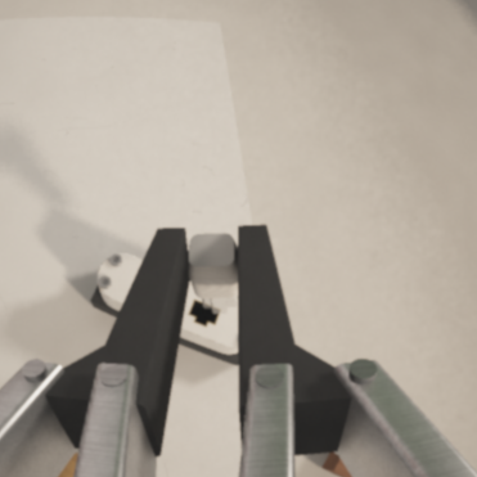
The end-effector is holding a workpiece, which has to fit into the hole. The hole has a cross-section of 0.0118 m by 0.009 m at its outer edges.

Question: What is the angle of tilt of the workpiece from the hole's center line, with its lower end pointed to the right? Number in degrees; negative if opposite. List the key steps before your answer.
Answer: Lower end at (220, 299)
30 mm back along its center line: (213, 259)
If it were straight, that would be at (240, 275)
The difference has a component of 26.8 px to the left
At about 3.38 px/mm, that's 26.8 / 3.38 = 7.9 mm
Its top leans asin(7.9 / 30) = 15° that way, so its lower end points to the right
Final answer: +15

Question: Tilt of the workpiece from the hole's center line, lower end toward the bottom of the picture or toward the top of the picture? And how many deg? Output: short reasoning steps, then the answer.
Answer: Lower end at (220, 299)
30 mm back along its center line: (213, 259)
If it were straight, that would be at (240, 275)
The difference has a component of 16.2 px toward the top of the picture
At about 3.25 px/mm, that's 16.2 / 3.25 = 5.0 mm
Its top leans asin(5.0 / 30) = 10° that way, so its lower end points toward the bottom of the picture
Final answer: 10° down

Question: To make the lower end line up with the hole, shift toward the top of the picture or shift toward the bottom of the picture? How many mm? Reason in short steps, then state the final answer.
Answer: Lower end at (220, 299), hole at (204, 312)
Gap along the axis ≈ 30.5 mm
Pushed straight in, it lands at (206, 315)
Its miss has a component of 3.3 px toward the bottom of the picture
Scale that way ≈ 2.25 px/mm
Offset = 3.3 / 2.25 = 1.5 mm
Final answer: 1.5 mm up

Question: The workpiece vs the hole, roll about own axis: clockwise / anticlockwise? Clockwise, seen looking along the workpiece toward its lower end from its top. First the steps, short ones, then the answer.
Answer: Across its lower end, its midline runs from (204, 299) to (236, 299)
Matched to the hole, that would run from (205, 295) to (235, 303)
So it's rolled about 19° anticlockwise
Final answer: anticlockwise

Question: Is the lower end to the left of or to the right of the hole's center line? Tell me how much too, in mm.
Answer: 0.9 mm right
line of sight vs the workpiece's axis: 24°
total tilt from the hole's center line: 18°
